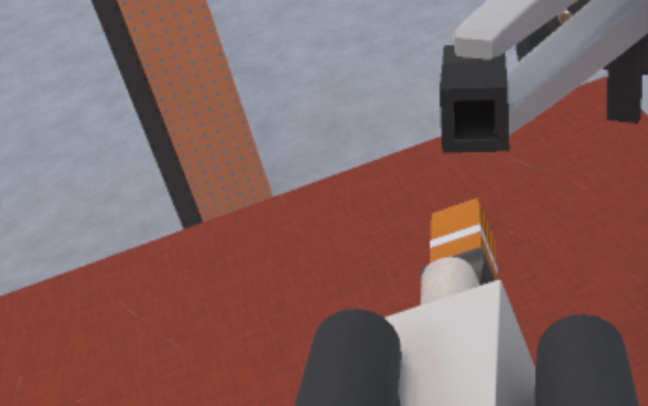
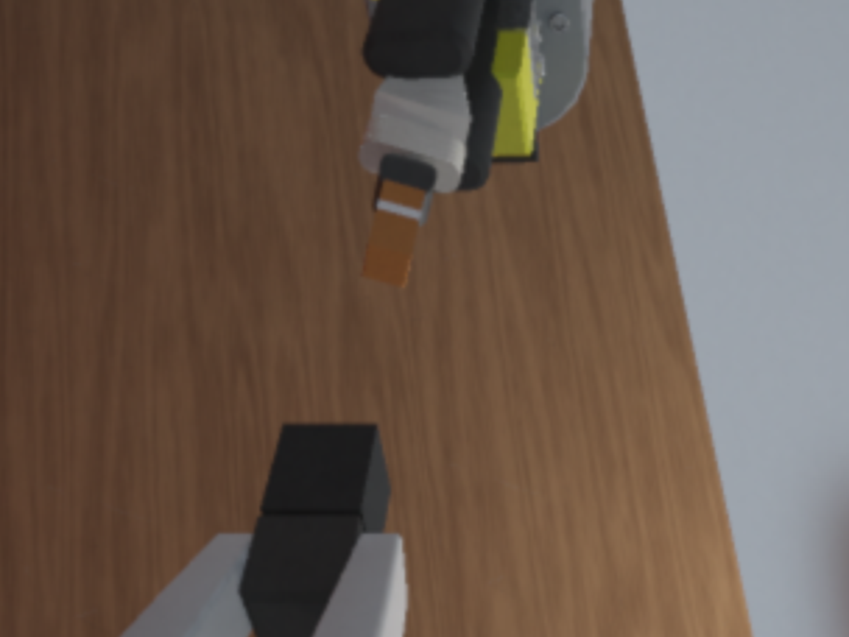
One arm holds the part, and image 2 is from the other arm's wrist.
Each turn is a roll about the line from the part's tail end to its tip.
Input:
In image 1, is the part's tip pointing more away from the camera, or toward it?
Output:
away
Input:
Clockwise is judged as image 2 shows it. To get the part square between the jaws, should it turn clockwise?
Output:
no
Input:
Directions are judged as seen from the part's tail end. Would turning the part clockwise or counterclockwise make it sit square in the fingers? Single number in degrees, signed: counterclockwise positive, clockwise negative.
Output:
-21
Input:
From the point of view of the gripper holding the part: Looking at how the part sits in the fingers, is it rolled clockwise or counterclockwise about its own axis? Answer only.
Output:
counterclockwise
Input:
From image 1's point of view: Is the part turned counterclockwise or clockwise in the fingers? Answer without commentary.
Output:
counterclockwise
